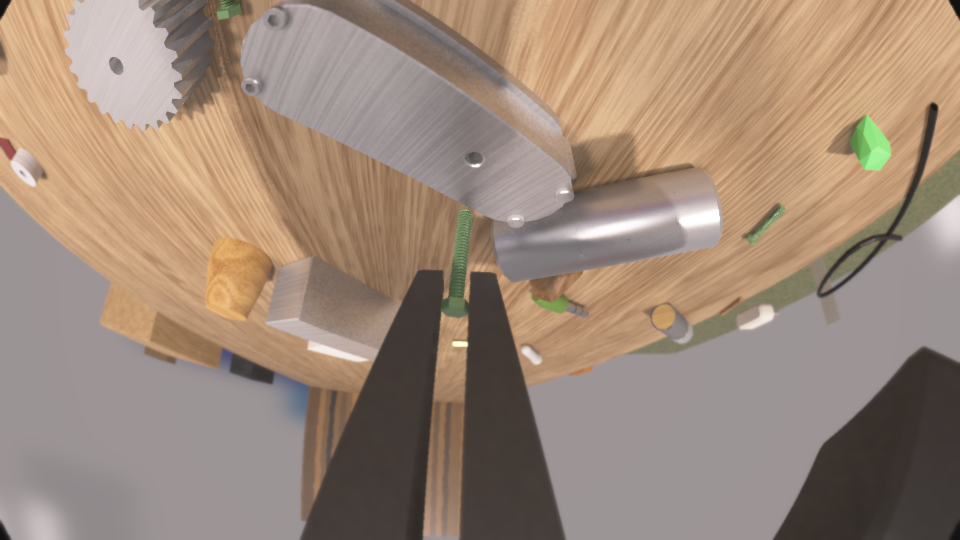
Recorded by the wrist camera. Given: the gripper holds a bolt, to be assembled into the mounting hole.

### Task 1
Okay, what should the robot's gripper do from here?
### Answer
Swing the bolt's back end 2.6 degrees to the right and 4.3 degrees further from the camera, pivoting on its tip. Shift the bolt 1.4 mm to the right and 20.4 mm nearer to the camera. Then push it straight in.
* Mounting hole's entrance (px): (474, 159)
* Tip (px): (465, 213)
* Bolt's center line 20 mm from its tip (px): (458, 275)
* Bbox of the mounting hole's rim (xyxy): [465, 153, 483, 165]
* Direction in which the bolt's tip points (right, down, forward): [0.07, -0.86, 0.50]
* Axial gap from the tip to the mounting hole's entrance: 1.2 mm
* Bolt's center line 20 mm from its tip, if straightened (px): (462, 278)
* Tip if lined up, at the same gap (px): (474, 163)
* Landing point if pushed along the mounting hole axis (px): (465, 210)
